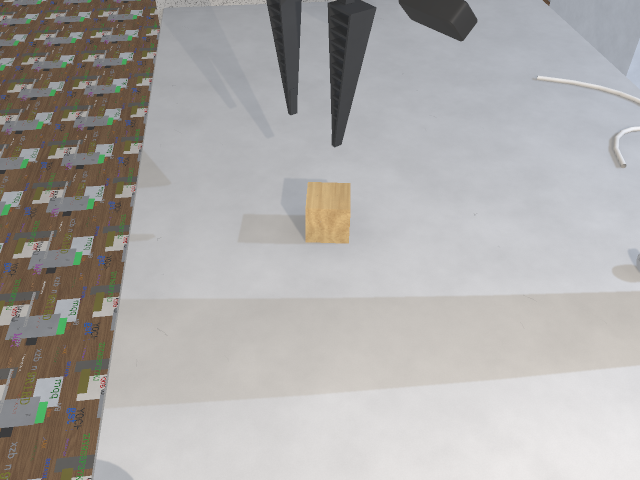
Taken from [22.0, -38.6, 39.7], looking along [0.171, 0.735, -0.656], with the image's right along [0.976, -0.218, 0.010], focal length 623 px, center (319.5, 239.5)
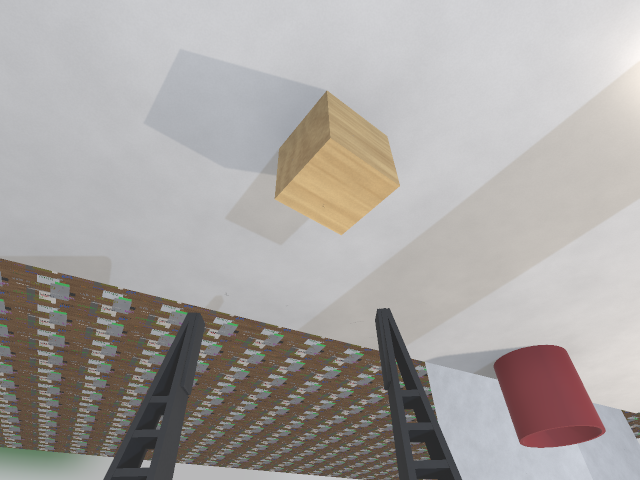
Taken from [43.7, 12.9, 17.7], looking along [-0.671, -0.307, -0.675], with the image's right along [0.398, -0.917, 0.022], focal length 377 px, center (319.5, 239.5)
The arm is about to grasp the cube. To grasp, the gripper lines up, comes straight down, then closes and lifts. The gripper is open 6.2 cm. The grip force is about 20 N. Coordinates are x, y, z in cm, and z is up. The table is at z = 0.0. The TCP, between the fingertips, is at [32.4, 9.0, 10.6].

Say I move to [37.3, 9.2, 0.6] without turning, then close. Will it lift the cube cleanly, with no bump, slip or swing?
No.
